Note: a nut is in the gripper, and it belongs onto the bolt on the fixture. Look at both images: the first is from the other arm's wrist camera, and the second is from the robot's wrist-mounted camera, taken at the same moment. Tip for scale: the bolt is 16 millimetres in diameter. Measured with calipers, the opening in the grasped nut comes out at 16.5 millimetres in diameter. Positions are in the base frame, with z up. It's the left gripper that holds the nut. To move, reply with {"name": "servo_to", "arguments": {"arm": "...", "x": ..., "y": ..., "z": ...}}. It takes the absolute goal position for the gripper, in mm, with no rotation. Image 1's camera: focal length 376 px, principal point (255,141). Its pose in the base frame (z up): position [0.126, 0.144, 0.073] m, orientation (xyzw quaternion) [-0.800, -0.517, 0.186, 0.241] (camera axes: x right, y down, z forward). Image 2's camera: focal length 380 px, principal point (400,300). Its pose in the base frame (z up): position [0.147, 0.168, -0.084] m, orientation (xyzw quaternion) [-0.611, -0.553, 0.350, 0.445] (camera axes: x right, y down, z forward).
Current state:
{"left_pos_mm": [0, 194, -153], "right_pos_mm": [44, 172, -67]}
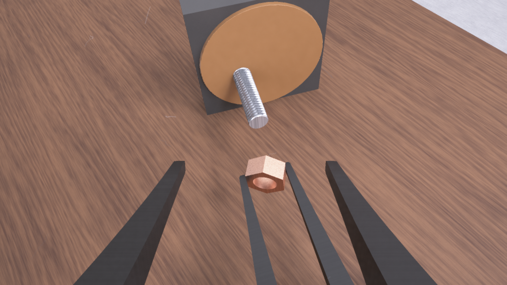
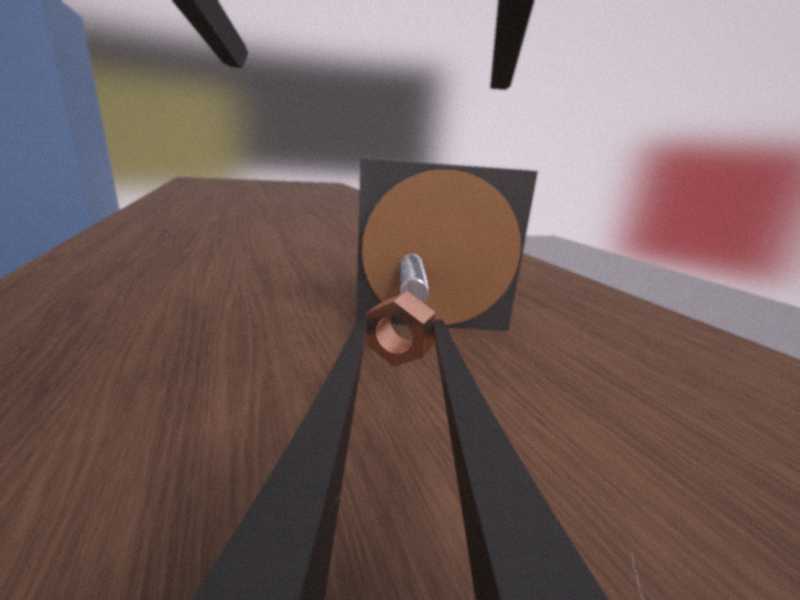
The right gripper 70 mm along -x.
{"name": "servo_to", "arguments": {"arm": "right", "x": -26, "y": 172, "z": -67}}
